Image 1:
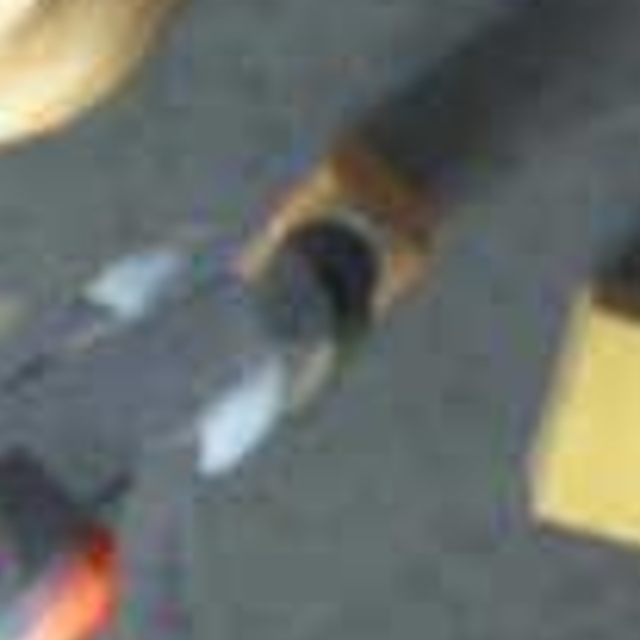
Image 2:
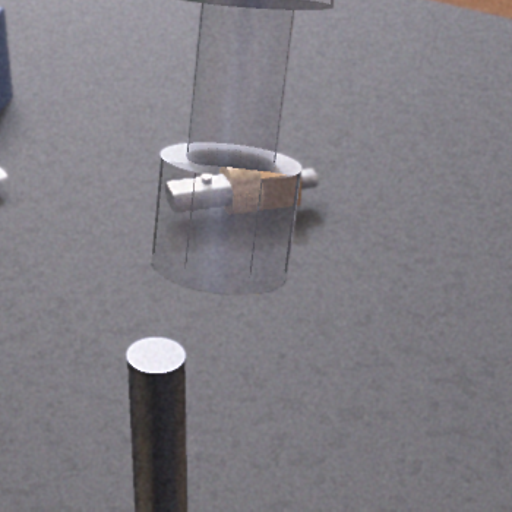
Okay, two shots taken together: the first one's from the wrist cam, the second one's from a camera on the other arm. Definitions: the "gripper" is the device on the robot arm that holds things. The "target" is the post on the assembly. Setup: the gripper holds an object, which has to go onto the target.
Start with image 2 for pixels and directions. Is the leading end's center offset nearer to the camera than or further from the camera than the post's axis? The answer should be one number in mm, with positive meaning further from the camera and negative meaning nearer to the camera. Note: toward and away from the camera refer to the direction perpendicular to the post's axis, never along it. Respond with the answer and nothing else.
-3
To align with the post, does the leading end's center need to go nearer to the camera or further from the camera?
Further
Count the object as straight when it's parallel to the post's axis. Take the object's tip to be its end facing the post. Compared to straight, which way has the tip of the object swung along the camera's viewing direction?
Toward the camera
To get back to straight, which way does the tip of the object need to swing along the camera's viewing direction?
Away from the camera
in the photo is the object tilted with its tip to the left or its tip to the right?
left
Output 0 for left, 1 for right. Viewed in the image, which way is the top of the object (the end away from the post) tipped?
1
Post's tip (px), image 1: x=280, y=384
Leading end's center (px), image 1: x=234, y=324
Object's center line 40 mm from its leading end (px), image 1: x=23, y=462
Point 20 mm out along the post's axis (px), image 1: x=257, y=441
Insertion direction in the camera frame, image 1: [0.00, -0.15, 0.99]
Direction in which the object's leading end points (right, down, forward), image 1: [0.22, -0.17, 0.96]
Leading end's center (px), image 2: x=217, y=269
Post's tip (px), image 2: x=155, y=354
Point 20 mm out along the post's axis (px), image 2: x=151, y=227
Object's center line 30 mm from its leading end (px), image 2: x=245, y=29
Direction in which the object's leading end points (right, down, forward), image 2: [-0.05, 0.96, 0.26]
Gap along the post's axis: 16 mm
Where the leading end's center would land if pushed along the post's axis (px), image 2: x=217, y=371
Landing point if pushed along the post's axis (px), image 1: x=254, y=288
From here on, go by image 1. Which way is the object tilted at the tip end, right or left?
Right
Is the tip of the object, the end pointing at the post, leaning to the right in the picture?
Yes
